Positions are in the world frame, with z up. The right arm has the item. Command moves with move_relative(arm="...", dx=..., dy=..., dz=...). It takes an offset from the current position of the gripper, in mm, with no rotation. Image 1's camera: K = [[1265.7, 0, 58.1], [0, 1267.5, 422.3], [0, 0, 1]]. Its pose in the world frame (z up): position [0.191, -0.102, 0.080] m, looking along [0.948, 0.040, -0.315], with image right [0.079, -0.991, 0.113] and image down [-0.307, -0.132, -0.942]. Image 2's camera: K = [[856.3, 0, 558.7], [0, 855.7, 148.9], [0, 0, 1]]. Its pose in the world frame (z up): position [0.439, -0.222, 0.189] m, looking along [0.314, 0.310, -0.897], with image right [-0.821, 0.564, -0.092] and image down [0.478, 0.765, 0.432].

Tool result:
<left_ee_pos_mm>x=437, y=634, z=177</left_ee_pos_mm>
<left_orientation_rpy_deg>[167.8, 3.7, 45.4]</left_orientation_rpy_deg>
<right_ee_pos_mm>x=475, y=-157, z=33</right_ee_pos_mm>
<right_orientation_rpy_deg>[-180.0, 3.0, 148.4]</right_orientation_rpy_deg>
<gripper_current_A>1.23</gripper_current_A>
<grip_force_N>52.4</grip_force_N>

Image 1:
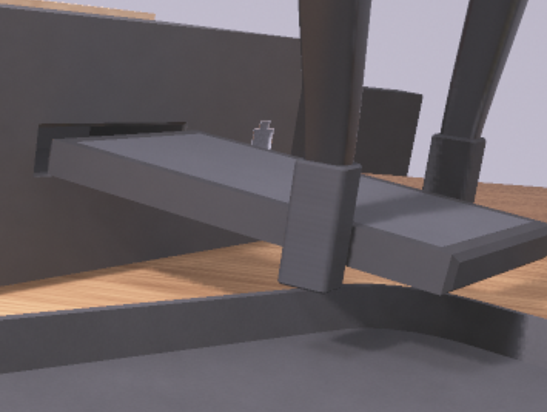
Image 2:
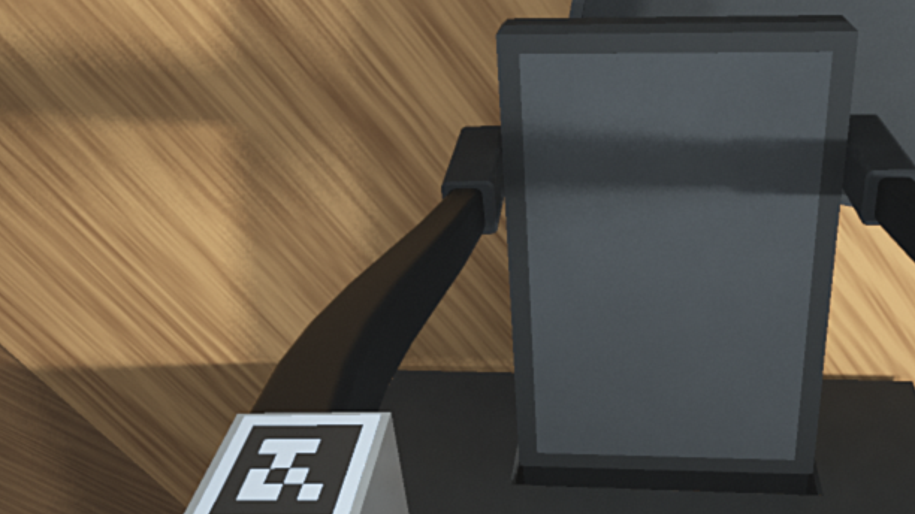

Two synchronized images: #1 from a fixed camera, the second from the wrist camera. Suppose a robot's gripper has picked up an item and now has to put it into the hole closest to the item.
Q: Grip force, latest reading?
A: 52.4 N
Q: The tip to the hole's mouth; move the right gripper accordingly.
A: move_relative(arm="right", dx=1, dy=2, dz=0)
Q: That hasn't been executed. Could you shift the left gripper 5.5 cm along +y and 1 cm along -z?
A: move_relative(arm="left", dx=0, dy=55, dz=-10)
